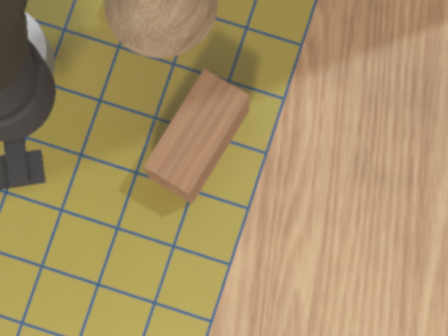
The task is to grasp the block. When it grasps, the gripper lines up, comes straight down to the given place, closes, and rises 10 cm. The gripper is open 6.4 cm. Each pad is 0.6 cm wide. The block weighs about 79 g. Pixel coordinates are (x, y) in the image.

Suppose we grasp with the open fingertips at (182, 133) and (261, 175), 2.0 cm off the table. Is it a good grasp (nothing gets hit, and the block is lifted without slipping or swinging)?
No.
